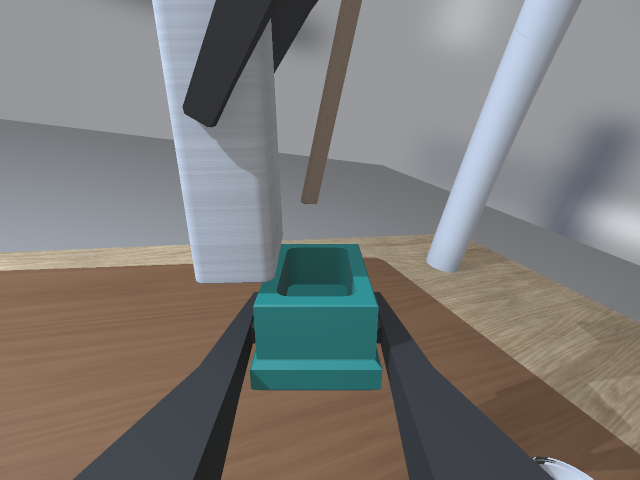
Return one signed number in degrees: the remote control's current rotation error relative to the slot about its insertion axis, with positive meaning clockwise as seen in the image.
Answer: -2
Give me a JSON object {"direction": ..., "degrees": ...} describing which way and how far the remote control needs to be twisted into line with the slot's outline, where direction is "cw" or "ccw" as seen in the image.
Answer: {"direction": "cw", "degrees": 2}
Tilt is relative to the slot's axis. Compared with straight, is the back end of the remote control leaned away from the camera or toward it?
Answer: Toward the camera
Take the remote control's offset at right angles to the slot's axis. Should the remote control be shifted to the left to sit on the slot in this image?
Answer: No
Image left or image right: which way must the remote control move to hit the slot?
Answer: Image right
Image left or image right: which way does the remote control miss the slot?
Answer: Image left
